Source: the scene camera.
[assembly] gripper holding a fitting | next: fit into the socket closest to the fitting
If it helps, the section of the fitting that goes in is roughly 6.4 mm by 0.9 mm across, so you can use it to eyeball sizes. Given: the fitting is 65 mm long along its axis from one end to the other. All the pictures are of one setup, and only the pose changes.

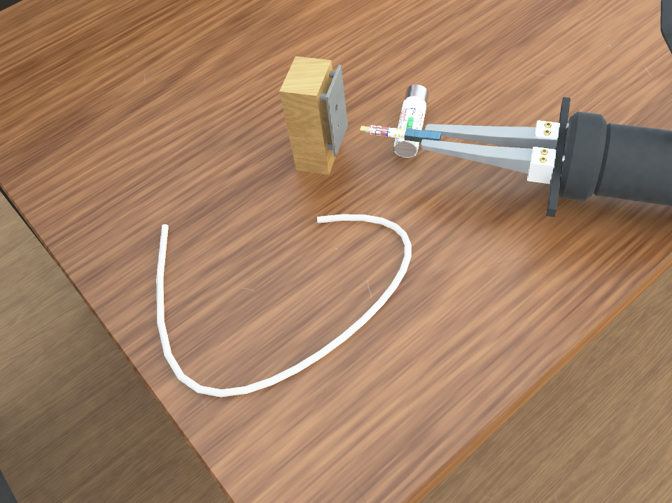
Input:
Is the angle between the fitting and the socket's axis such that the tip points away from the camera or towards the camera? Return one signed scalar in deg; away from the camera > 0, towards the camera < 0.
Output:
0
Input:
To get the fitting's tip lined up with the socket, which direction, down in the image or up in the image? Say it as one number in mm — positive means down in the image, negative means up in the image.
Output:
0.0
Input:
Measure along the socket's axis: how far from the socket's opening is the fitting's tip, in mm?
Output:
18.6 mm

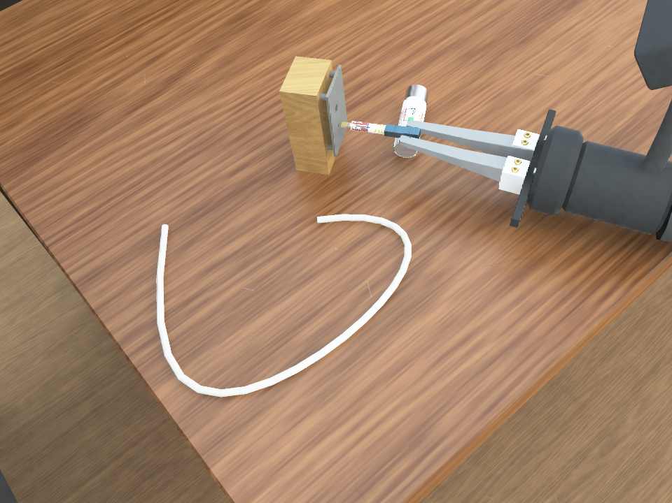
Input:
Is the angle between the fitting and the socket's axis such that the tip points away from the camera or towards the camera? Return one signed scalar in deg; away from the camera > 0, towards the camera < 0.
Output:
+3
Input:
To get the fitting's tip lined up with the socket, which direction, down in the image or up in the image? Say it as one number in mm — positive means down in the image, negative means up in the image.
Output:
+1.5
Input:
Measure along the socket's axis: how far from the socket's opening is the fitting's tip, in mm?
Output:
2.6 mm

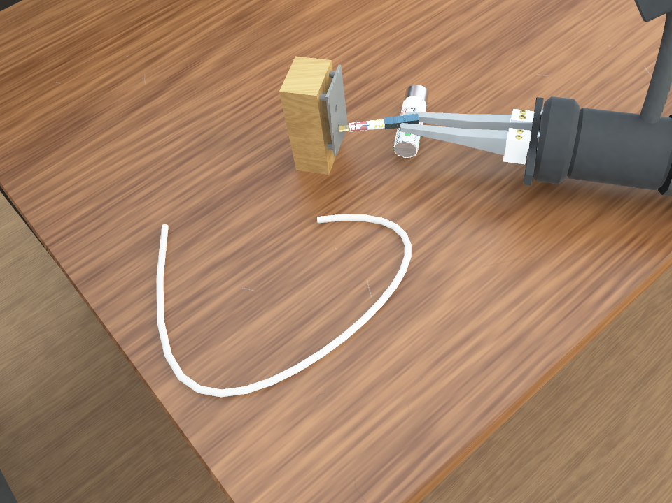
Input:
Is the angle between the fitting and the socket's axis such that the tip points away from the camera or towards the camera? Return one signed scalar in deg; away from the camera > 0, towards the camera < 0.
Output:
-13
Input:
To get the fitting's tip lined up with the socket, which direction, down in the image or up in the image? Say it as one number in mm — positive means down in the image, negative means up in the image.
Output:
-2.5
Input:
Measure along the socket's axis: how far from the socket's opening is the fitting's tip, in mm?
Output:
1.3 mm
